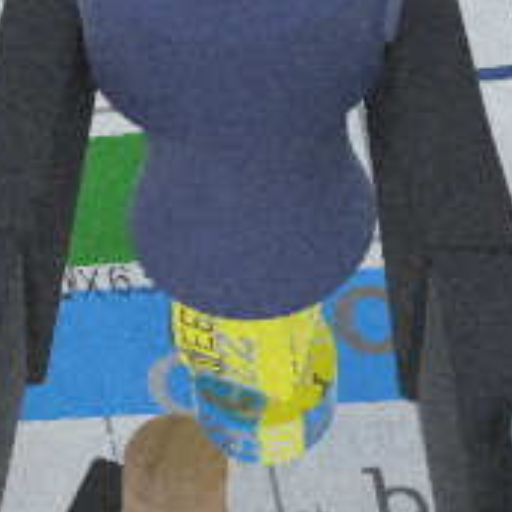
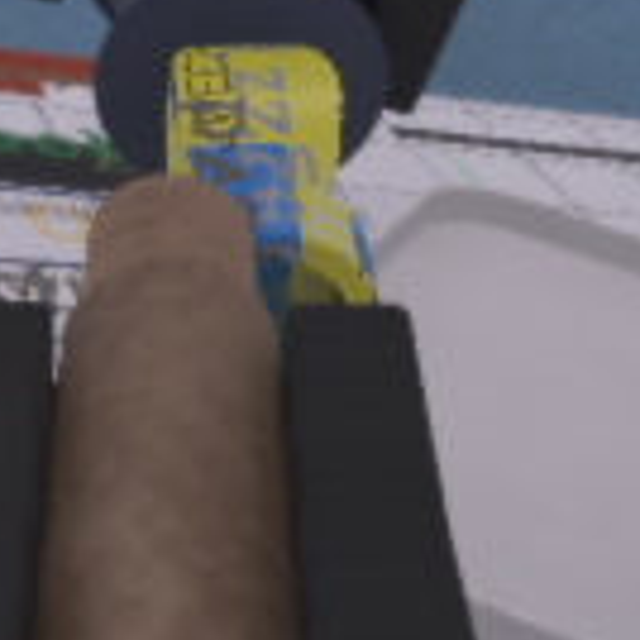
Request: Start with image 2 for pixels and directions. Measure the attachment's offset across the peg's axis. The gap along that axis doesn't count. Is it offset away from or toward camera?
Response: Away
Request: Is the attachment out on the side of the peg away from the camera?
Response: Yes
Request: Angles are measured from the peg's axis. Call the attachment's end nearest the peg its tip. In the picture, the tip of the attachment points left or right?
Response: right
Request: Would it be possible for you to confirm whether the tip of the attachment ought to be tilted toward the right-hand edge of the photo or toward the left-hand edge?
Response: It ought to be tilted toward the left-hand edge.
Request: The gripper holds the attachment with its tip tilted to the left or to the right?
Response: The tip is tilted to the right.
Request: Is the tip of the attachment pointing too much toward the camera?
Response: No
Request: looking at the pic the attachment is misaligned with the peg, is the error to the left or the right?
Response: to the right
